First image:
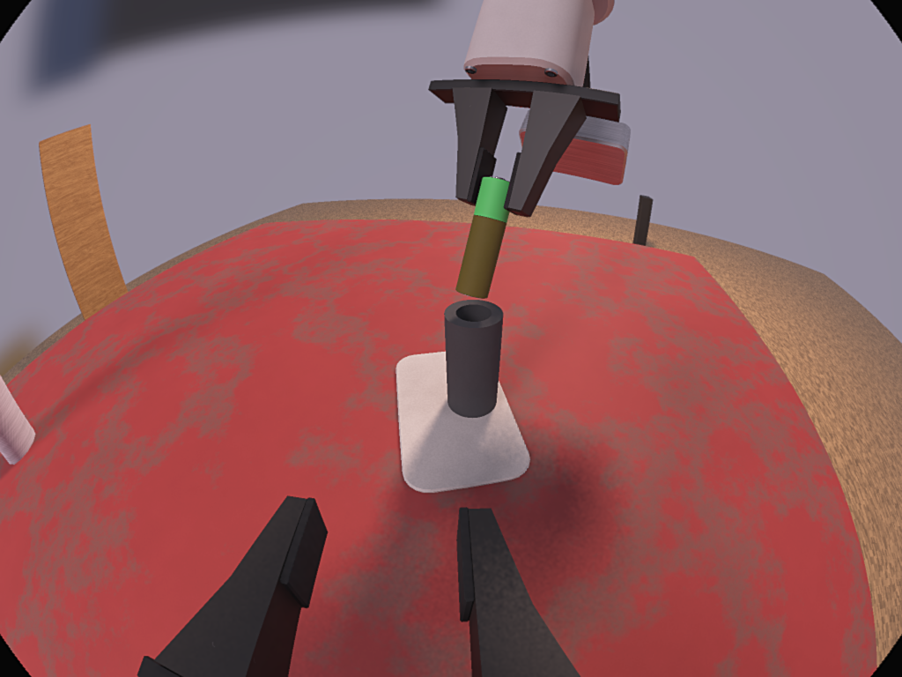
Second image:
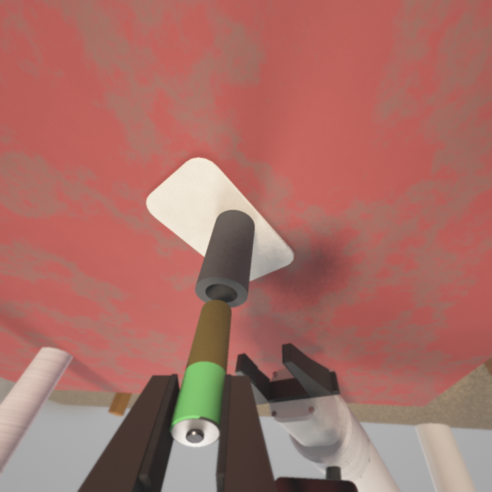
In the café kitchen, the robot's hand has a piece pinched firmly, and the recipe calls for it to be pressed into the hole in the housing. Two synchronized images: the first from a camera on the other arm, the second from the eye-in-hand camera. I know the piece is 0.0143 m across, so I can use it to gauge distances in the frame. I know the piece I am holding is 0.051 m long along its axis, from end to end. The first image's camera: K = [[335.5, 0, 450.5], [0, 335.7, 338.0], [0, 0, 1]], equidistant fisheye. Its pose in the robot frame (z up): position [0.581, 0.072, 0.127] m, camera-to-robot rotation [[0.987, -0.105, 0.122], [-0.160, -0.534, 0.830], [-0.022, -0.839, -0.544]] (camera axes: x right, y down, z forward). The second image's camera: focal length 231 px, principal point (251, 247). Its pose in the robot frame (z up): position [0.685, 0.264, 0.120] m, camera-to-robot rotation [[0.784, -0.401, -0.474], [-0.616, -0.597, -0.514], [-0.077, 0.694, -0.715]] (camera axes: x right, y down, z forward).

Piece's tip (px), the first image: (471, 294)
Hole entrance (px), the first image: (473, 312)
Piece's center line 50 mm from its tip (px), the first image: (499, 181)
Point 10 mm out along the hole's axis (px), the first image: (474, 292)
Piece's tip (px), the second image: (216, 311)
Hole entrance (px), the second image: (221, 293)
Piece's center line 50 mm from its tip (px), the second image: (195, 433)
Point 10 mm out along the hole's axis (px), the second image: (217, 311)
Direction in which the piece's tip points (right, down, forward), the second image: [-0.02, -0.41, 0.91]
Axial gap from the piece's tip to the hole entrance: 9 mm
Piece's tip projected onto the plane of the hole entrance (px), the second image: (220, 294)
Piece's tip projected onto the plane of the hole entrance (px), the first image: (471, 313)
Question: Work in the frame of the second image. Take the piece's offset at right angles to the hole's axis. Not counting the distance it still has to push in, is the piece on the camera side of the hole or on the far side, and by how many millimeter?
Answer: On the far side, 1 mm.
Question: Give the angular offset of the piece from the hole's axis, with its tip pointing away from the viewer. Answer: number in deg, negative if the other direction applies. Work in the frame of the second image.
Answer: 21
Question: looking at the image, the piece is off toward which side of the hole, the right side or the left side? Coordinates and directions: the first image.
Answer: the left side
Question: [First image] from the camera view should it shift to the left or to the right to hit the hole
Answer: to the right
